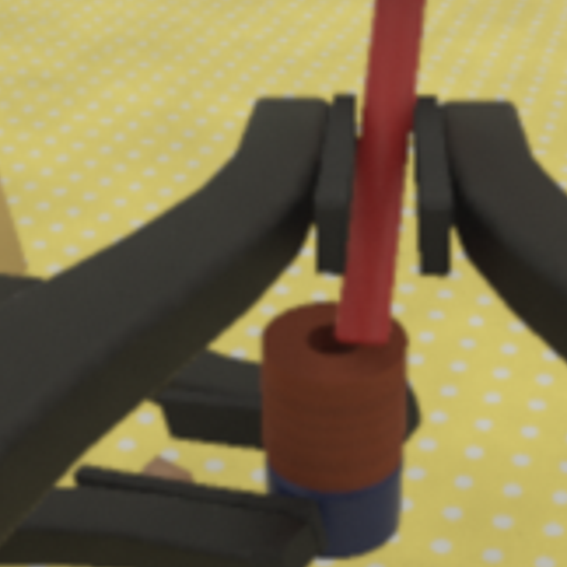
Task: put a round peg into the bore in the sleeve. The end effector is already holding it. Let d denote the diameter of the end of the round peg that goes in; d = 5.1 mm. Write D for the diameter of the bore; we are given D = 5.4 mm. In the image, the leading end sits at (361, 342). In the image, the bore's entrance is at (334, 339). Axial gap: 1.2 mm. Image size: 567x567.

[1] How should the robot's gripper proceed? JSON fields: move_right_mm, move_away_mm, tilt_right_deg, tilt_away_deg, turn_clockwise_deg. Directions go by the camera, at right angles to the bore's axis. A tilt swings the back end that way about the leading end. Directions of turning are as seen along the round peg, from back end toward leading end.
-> {"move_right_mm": -2.5, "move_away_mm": 2.1, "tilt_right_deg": -6, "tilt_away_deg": -30, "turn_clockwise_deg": 0}
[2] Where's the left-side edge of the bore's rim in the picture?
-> (306, 339)
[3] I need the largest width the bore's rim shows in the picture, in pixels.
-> 56
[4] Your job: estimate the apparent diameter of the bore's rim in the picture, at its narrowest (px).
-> 31
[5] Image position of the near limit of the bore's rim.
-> (334, 355)
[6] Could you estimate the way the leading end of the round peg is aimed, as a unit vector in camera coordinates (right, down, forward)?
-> [-0.11, 0.98, -0.17]
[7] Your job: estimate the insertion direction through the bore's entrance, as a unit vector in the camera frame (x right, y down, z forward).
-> [-0.02, 0.94, 0.34]
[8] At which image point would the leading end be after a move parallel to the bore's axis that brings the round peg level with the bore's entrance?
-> (360, 352)
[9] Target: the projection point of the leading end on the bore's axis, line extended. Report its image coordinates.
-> (334, 329)
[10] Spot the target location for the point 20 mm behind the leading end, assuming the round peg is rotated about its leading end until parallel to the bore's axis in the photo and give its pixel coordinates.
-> (364, 150)
